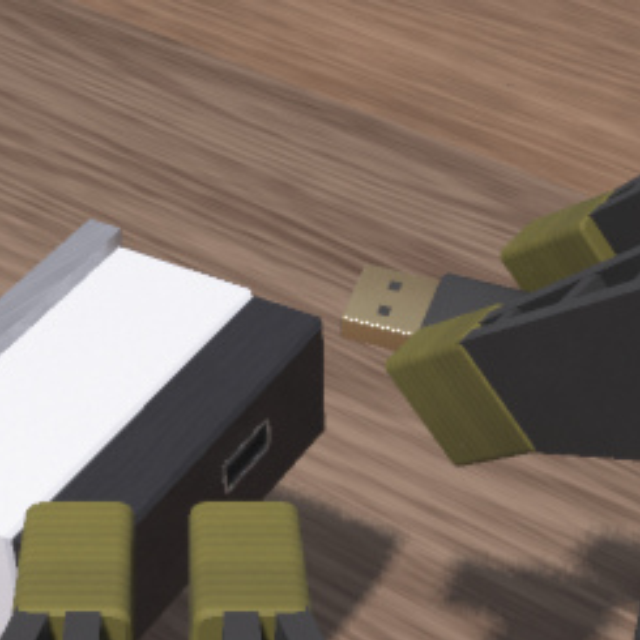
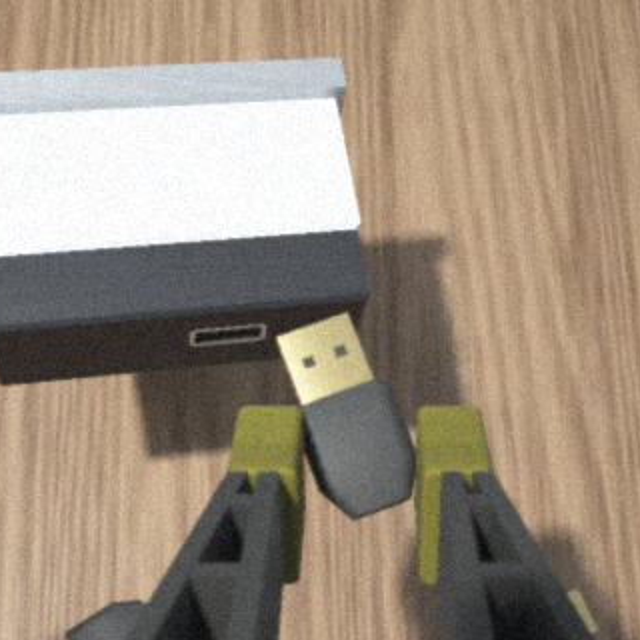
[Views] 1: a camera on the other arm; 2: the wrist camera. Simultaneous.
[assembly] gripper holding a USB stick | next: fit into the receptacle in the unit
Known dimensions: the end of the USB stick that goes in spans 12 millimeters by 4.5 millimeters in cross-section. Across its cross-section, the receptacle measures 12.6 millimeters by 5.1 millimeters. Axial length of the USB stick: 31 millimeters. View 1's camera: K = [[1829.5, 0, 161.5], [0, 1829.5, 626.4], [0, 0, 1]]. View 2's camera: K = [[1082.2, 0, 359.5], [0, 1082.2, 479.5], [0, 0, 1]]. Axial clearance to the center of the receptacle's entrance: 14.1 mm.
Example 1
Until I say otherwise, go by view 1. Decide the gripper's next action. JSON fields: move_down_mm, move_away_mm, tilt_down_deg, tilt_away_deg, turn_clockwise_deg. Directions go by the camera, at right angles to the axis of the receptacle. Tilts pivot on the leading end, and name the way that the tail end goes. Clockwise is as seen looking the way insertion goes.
{"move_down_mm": 28.4, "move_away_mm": 12.7, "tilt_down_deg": 5, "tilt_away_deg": -12, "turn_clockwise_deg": 8}
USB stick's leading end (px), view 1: (353,300)
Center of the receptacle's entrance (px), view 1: (247,455)
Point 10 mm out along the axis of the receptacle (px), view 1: (299,475)
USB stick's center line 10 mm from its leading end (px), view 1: (416,315)
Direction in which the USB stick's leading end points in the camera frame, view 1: [-0.93, -0.28, 0.25]
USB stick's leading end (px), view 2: (312,328)
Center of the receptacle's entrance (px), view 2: (228,335)
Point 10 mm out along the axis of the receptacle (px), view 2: (235,384)
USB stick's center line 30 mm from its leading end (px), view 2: (379,502)
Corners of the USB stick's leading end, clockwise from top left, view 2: (276,336), (347,311), (346,321), (277,345)
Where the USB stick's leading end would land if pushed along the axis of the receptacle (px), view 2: (297,250)
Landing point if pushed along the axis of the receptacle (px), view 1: (273,274)
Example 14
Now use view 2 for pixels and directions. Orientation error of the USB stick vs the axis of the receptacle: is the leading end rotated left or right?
Left
